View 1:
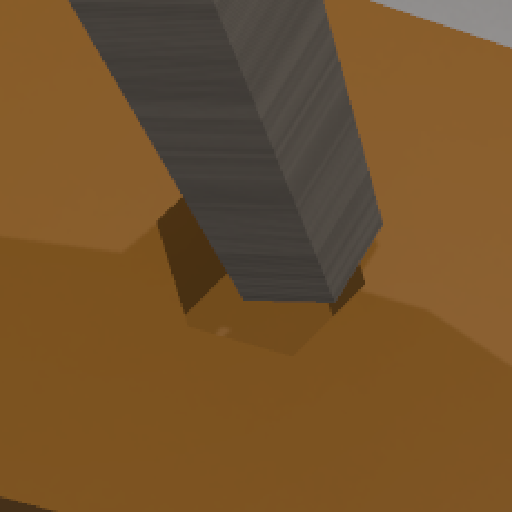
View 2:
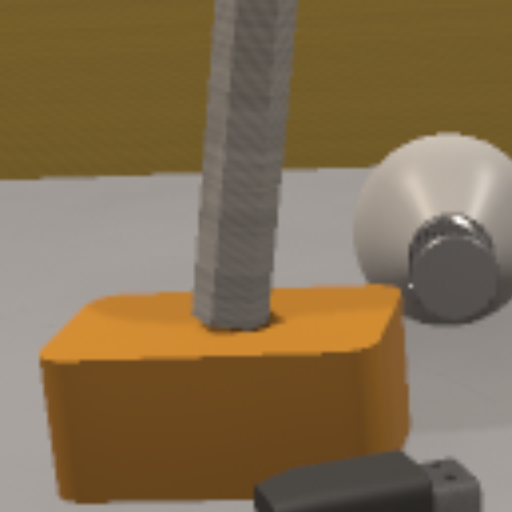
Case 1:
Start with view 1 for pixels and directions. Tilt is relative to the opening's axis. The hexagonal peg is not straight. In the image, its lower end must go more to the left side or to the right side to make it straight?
left

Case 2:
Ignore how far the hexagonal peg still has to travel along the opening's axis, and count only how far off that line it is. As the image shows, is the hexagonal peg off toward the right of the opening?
Yes

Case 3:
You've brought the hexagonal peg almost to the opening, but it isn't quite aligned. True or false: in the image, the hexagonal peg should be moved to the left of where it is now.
True

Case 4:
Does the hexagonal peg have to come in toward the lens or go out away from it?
in

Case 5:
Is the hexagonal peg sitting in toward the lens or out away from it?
out

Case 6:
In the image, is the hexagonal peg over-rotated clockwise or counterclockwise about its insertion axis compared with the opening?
counterclockwise

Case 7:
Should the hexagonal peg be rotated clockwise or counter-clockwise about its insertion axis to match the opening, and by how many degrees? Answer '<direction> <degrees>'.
clockwise 11.8
